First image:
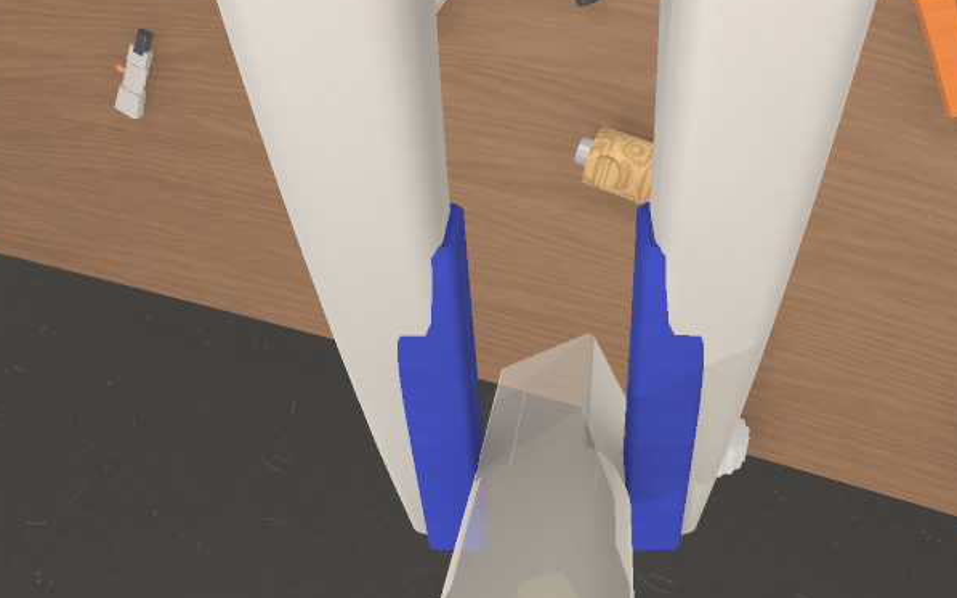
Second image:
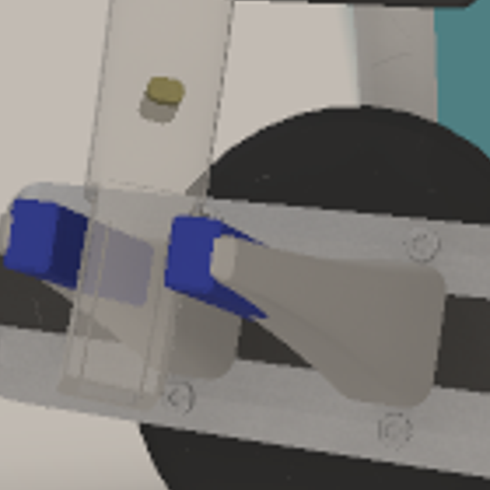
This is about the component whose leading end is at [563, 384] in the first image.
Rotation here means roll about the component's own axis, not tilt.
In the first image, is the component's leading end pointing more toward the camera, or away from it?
Away
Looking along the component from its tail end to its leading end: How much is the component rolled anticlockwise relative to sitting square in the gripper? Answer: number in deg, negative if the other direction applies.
25.8
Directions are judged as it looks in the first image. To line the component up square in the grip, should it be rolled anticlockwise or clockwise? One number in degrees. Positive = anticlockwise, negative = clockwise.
-25.8
